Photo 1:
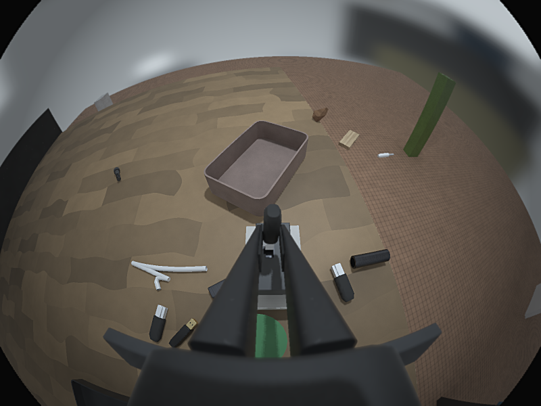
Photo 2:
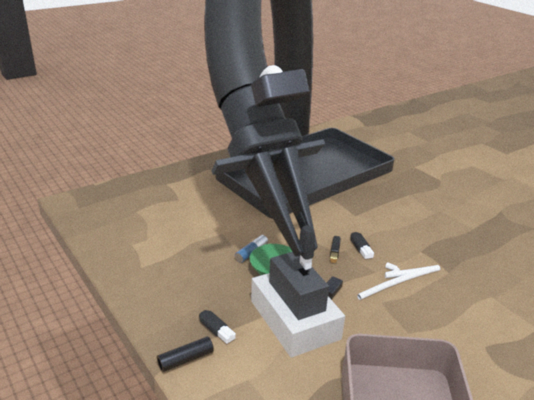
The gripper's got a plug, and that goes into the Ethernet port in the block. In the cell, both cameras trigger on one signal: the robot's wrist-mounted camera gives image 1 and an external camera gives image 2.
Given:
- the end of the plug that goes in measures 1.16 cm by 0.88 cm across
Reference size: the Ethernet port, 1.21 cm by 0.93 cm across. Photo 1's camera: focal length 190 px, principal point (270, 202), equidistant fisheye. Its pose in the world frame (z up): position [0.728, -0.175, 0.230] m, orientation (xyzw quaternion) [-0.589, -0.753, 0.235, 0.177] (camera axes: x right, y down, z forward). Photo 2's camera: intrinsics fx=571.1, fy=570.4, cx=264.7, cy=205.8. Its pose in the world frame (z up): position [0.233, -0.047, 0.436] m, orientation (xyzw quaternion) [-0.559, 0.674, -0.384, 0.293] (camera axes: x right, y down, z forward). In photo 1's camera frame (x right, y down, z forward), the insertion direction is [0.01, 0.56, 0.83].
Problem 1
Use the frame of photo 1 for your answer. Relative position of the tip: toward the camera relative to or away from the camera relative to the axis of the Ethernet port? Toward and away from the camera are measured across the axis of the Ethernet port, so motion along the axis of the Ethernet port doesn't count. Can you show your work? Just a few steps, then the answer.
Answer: Photo 1: tip at (269, 243), Ethernet port at (269, 251)
Photo 2: tip at (305, 265), Ethernet port at (303, 271)
Let g be the gap along the axis, d the offset away from photo 1's camera, and s the offset to the right in photo 1
s ≈ 0.0 mm
In photo 1 it looks 6.4 mm out along the axis: 0.34 g + 0.94 d = 6.4
In photo 2 it looks 6.7 mm out along the axis: 0.78 g - 0.51 d - 0.35 s = 6.7
Solving: g = 10.5 mm, d = 3.0 mm
Answer: Away
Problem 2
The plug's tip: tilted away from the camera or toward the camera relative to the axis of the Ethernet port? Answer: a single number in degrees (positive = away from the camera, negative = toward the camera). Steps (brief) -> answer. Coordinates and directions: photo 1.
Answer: Tip at (269, 243)
30 mm back along its center line: (271, 225)
If it were straight, that would be at (268, 228)
The difference has a component of 2.6 px away from the camera
At about 1.24 px/mm, that's 2.6 / 1.24 = 2.1 mm
Its upper end leans asin(2.1 / 30) = 4° that way, so its tip points toward the camera
Answer: -4
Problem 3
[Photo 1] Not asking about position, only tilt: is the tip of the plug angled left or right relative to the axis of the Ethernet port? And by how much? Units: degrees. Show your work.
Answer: Tip at (269, 243)
30 mm back along its center line: (271, 225)
If it were straight, that would be at (268, 228)
The difference has a component of 3.0 px right
At about 1.4 px/mm, that's 3.0 / 1.4 = 2.1 mm
Its upper end leans asin(2.1 / 30) = 4° that way, so its tip points left
Answer: Left, 4°
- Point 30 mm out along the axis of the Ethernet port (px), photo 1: (269, 237)
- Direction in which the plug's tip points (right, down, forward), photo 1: [-0.06, 0.62, 0.78]
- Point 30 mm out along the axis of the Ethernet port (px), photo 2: (305, 248)
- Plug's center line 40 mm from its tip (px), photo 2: (307, 235)
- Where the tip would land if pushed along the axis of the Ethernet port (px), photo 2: (304, 273)
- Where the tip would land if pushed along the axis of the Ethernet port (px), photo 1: (269, 248)
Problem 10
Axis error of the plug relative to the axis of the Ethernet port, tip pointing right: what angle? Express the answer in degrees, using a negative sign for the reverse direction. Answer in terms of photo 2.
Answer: 1
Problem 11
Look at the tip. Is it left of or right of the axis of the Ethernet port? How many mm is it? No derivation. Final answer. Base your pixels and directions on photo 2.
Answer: Right, 1.7 mm
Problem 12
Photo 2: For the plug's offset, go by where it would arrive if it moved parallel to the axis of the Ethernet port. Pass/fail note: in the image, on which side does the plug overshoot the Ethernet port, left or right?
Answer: Right
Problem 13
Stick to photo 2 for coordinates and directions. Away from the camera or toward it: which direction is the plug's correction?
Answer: Away from the camera.
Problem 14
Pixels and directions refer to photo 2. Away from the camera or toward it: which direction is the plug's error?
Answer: Toward the camera.
